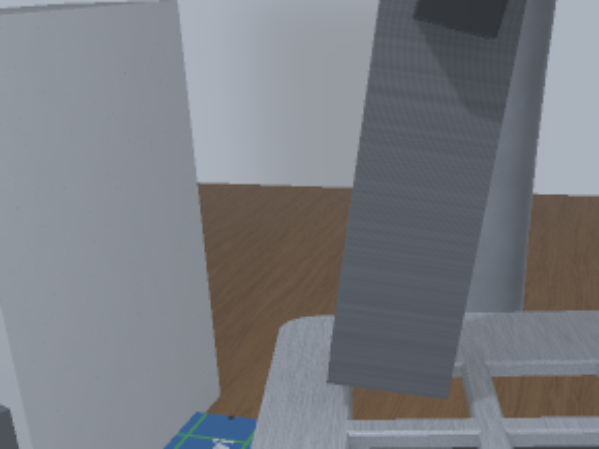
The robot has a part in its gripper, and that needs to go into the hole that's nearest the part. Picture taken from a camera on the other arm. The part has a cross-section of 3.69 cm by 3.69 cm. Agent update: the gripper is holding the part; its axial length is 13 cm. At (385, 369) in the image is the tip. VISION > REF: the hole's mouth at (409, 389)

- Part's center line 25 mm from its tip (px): (397, 295)
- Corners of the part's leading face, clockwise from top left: (330, 343), (436, 357), (447, 399), (326, 383)
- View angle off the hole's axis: 62.6 degrees
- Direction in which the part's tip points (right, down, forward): [-0.13, 0.93, 0.35]
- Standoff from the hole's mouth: 4.8 mm
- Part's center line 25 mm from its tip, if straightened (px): (384, 296)
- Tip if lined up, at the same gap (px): (409, 375)
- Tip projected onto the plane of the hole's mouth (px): (385, 382)
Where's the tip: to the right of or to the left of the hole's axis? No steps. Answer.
Left
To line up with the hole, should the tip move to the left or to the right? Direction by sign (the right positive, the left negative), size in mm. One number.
+7.8
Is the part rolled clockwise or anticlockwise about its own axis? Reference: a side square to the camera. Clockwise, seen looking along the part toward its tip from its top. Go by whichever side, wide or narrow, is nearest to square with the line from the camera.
Anticlockwise
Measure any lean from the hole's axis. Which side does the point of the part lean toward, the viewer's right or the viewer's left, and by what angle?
The viewer's left, 9.4°
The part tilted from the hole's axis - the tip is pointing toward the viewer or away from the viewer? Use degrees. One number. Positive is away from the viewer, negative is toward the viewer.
-5.4
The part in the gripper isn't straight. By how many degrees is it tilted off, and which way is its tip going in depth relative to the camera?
5.4°, tip toward the camera
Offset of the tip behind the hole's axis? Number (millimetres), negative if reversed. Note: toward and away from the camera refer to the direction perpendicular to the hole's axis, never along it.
+4.4
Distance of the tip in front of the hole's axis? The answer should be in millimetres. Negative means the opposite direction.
-4.4
